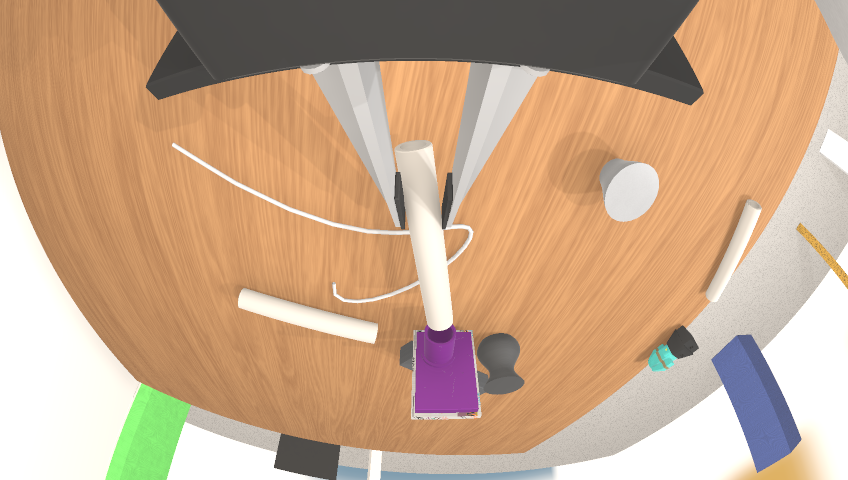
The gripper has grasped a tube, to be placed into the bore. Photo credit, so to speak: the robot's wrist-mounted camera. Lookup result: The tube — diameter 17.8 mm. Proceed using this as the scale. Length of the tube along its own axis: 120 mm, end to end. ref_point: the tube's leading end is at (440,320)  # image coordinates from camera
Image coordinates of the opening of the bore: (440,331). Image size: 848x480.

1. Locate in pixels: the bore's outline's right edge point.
(453,332)
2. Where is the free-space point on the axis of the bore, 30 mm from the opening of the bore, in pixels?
(442,305)
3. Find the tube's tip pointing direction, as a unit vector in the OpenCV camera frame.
[0.13, 0.82, 0.56]
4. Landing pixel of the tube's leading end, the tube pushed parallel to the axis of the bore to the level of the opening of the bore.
(438,335)
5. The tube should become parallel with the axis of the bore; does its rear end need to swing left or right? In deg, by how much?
Right, 8°
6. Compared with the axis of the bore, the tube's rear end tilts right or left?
Left
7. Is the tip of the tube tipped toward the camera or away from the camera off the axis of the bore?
Toward
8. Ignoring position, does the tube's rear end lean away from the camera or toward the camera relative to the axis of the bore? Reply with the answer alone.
Away
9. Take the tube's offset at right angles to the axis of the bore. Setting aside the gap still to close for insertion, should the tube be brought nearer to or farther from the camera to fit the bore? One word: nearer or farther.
farther
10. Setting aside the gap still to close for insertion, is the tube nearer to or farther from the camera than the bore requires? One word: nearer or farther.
nearer
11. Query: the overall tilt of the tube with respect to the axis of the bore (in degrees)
9°
